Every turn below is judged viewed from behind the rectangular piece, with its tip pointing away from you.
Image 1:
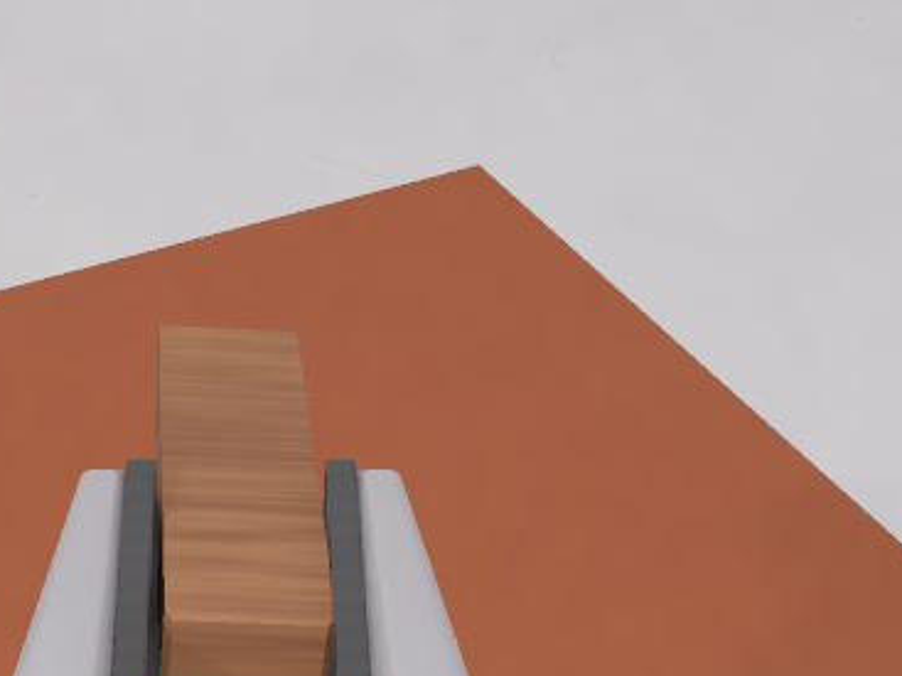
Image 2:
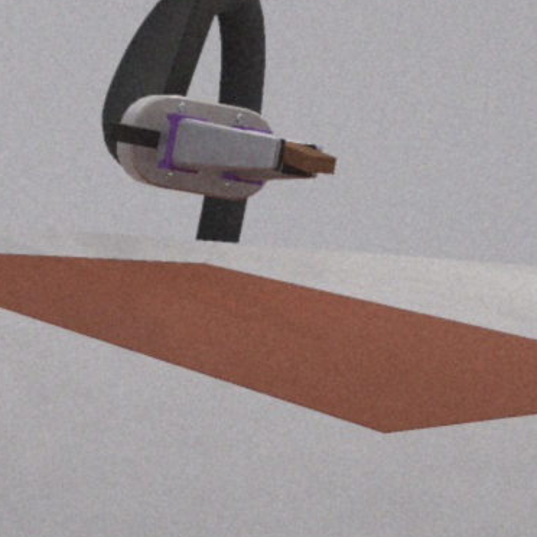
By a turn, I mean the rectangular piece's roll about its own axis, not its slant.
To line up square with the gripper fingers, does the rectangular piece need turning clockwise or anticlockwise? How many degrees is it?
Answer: Anticlockwise, 5 degrees
